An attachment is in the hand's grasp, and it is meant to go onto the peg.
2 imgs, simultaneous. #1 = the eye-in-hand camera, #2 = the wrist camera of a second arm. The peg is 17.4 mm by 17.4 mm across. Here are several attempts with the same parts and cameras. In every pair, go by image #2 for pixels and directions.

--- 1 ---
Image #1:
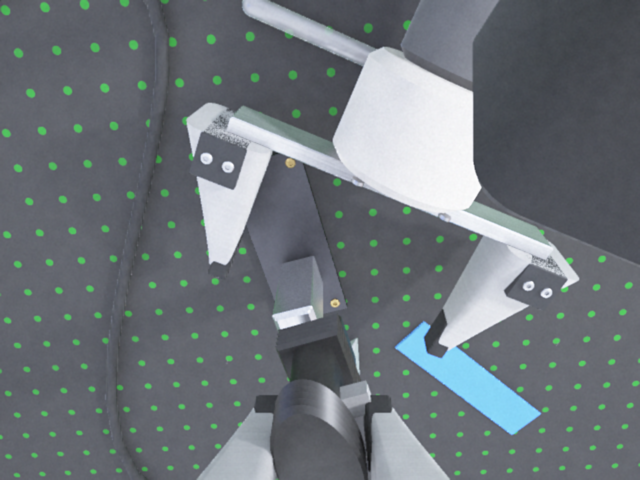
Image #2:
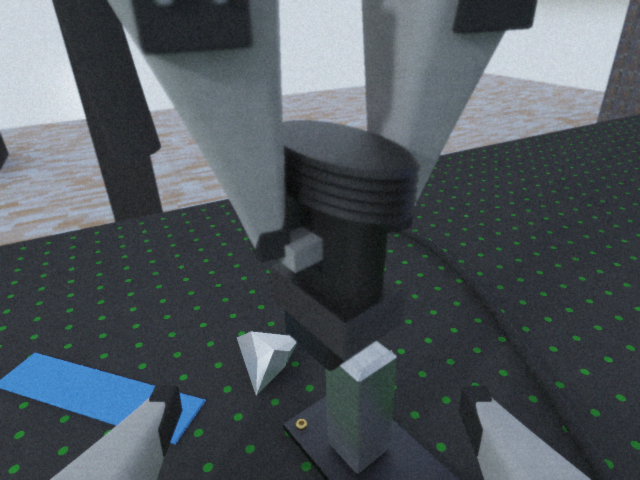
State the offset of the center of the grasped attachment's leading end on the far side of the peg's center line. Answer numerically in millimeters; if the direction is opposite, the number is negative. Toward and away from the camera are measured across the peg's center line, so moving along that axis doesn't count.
-6
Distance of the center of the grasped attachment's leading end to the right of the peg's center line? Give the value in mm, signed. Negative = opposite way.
-9
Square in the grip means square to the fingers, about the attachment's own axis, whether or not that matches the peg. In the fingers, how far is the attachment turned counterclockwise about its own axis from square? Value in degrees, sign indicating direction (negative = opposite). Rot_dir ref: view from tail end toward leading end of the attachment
18

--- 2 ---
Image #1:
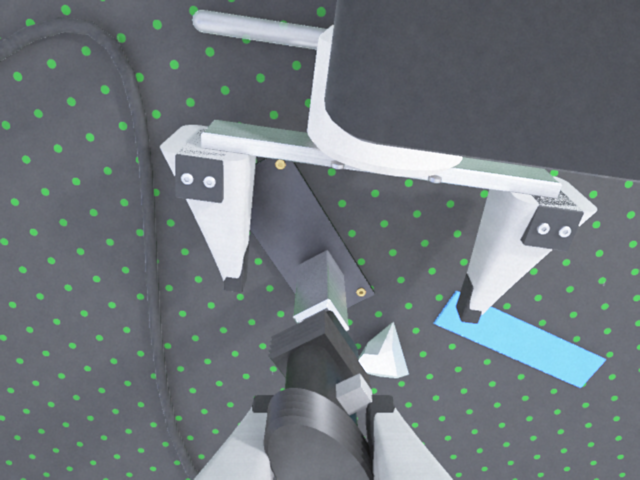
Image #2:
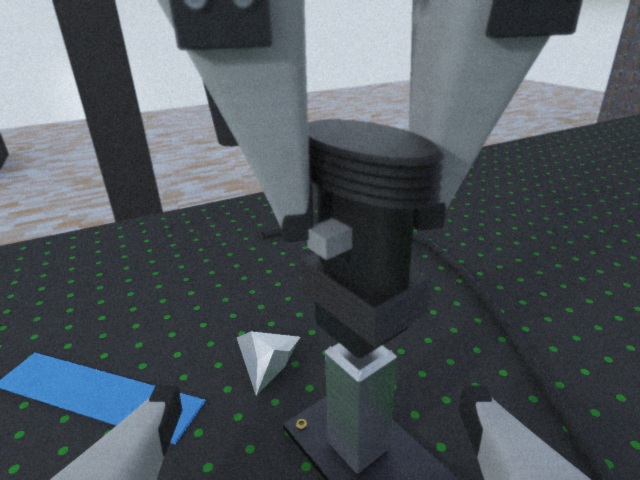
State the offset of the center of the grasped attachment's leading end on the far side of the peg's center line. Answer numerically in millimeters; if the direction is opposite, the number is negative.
0
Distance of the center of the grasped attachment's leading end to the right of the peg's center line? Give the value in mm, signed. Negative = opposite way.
0
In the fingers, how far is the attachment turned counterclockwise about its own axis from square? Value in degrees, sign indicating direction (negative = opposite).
30

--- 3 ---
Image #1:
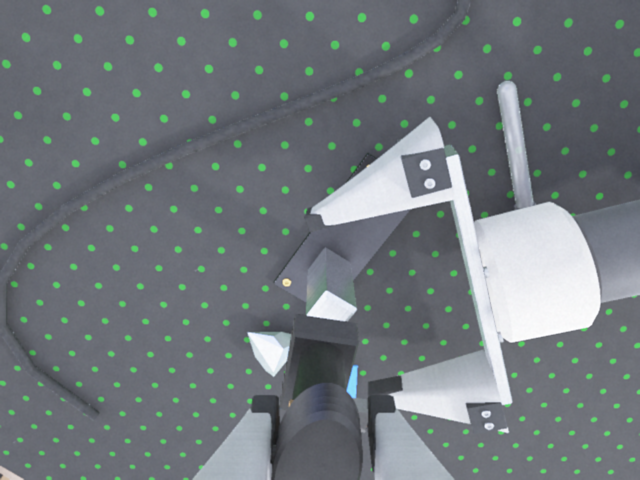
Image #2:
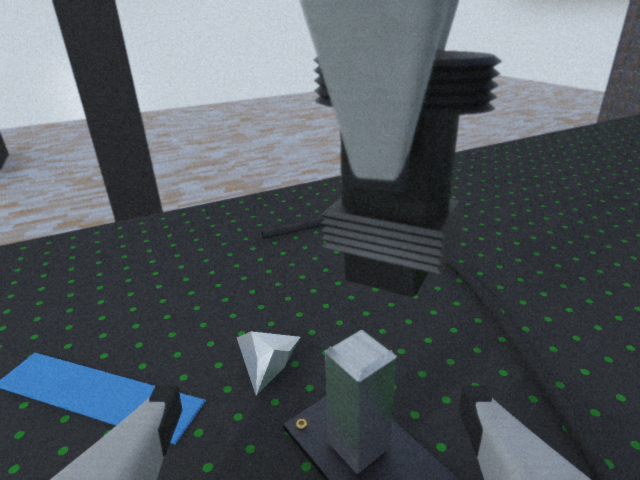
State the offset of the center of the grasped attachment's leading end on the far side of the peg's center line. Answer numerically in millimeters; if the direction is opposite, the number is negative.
4
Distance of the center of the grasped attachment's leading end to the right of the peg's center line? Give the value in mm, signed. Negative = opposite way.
8
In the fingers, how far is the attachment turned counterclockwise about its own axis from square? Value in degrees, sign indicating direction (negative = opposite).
-10

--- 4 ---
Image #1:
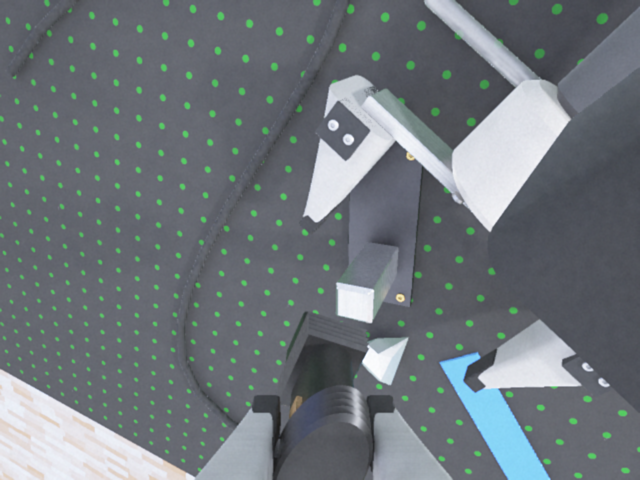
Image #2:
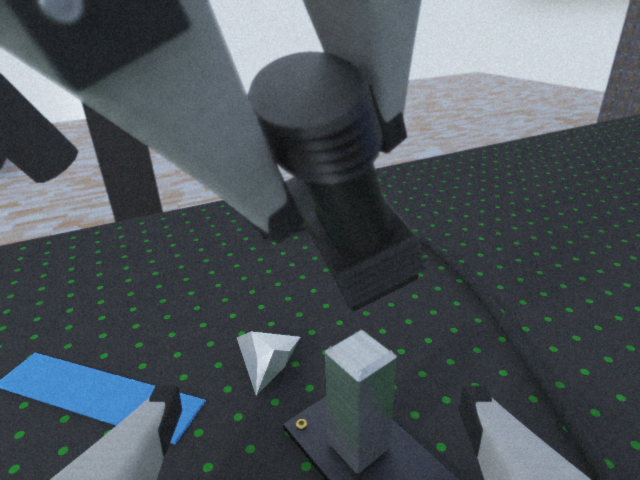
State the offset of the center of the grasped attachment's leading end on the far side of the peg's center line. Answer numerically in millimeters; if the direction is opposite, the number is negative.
2
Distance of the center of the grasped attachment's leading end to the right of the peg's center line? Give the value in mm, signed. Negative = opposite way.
3
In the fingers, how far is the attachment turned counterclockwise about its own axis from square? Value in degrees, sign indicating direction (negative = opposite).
-21

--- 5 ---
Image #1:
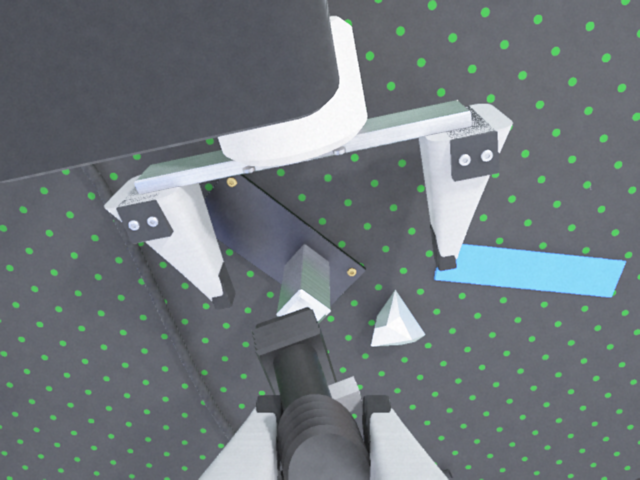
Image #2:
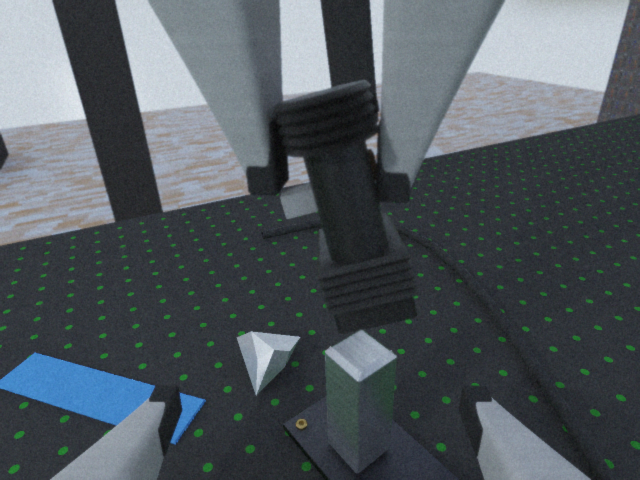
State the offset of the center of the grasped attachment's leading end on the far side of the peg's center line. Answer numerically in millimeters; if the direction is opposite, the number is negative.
-7
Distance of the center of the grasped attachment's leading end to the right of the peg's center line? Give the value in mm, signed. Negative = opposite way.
4
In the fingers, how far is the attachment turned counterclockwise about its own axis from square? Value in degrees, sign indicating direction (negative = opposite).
13
